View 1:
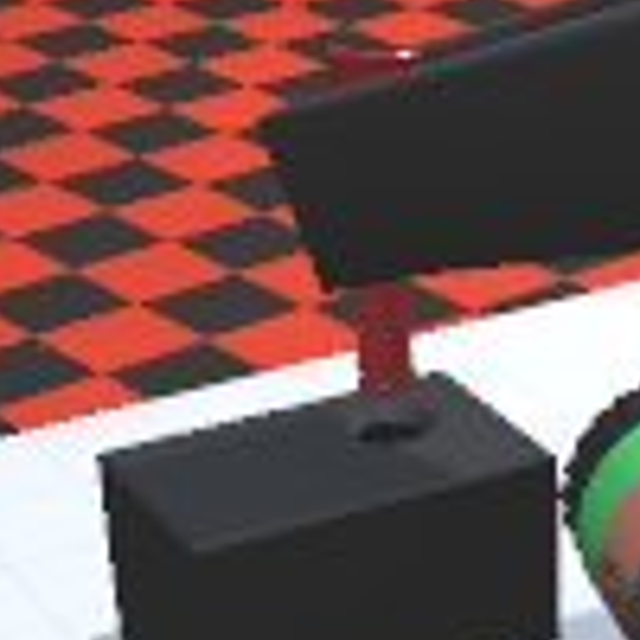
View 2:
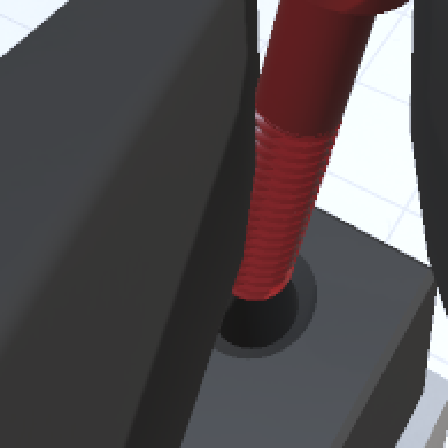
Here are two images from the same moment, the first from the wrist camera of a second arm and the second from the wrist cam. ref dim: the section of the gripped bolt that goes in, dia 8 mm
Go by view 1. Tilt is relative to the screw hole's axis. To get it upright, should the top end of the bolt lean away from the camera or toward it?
toward
